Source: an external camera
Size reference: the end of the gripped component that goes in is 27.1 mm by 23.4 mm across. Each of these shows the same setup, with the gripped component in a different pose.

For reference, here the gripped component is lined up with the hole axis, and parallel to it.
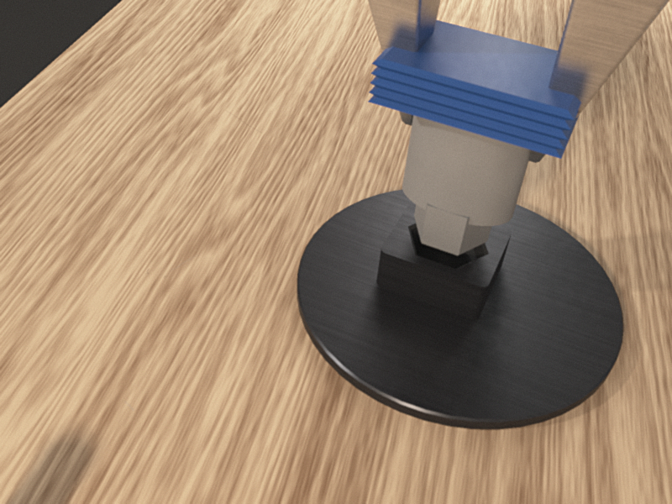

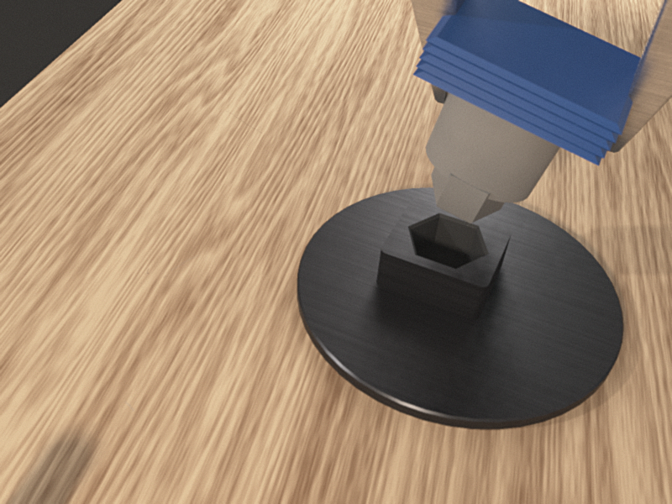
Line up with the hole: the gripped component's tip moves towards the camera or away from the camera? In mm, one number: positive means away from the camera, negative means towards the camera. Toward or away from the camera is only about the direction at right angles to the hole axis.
-11.1
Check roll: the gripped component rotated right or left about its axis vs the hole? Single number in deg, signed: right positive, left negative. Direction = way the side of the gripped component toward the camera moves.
0
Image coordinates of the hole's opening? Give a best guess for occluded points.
(447, 239)

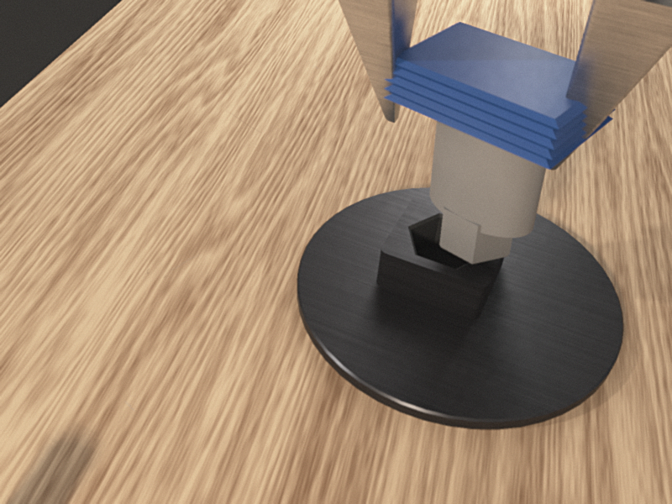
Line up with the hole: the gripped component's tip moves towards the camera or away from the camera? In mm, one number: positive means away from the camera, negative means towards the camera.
+1.3
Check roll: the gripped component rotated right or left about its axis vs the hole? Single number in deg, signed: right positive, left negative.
-18
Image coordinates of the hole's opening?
(447, 239)

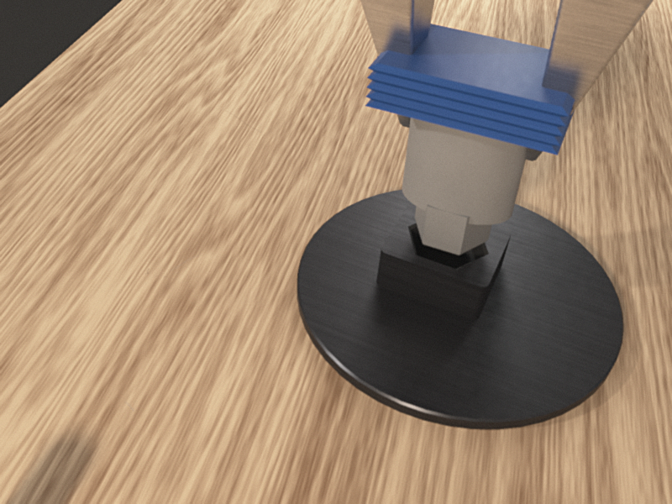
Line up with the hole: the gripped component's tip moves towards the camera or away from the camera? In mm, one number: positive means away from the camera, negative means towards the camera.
-2.1
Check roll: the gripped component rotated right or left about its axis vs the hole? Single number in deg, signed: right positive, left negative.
+1
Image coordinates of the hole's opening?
(447, 239)

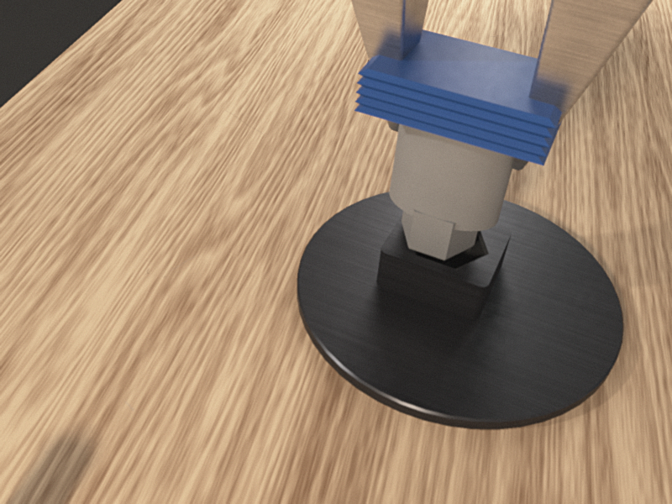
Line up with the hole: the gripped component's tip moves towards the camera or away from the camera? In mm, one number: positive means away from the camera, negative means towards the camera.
-0.9
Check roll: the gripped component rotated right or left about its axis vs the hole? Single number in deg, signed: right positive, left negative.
+1
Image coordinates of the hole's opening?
(447, 239)

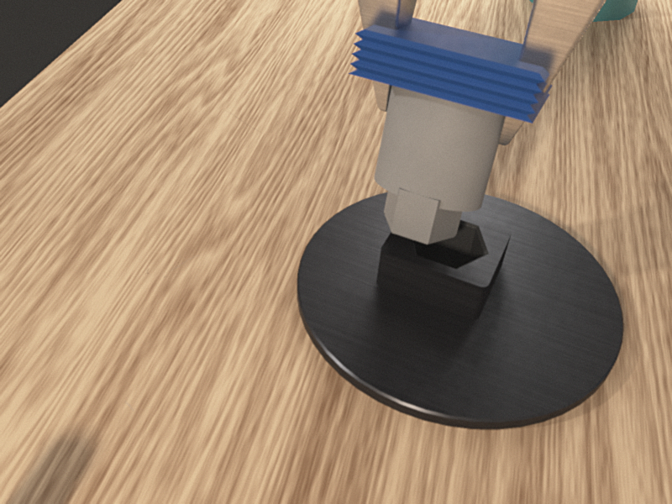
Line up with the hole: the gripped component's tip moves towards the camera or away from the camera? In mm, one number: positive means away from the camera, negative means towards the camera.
-1.0
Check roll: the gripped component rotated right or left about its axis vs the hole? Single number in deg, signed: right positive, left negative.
+1
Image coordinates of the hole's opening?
(447, 239)

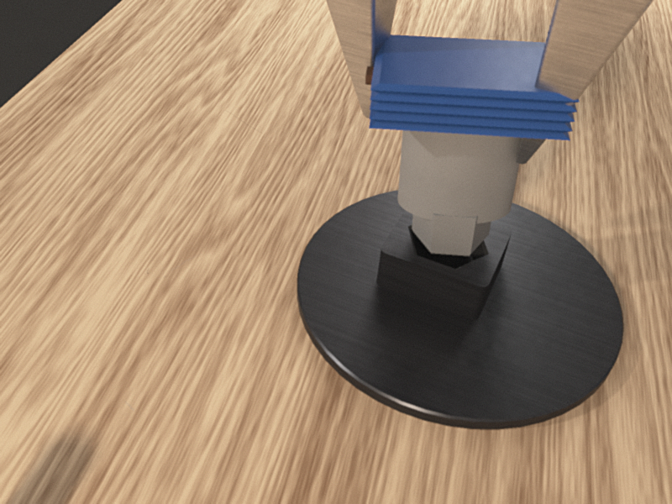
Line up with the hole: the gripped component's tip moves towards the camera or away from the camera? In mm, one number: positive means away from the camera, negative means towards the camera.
-2.1
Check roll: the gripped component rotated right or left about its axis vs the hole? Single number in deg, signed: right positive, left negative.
+18
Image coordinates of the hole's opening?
(447, 239)

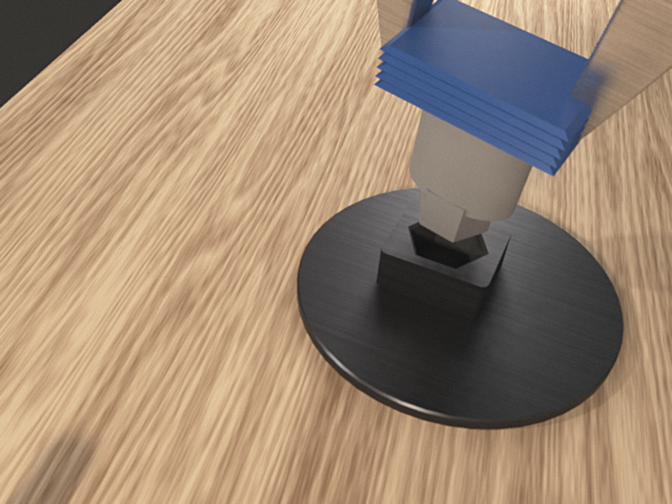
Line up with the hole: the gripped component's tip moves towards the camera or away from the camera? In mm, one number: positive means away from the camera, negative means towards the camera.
-2.5
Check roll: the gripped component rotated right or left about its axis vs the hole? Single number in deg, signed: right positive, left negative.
-10
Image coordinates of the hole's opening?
(447, 239)
